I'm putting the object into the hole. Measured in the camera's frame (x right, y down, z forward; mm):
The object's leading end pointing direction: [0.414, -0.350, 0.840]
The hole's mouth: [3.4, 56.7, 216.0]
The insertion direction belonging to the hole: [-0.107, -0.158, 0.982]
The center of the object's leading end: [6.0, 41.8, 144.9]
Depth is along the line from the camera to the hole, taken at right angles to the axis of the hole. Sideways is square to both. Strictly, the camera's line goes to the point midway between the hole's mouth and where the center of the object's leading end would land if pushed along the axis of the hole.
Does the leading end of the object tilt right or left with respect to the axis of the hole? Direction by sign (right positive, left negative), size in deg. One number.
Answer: 33
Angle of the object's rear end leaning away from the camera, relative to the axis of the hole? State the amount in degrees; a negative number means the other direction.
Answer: 4
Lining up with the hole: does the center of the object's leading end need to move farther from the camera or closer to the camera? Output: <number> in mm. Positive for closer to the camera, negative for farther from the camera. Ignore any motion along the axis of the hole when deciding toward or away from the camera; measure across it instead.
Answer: -26.3
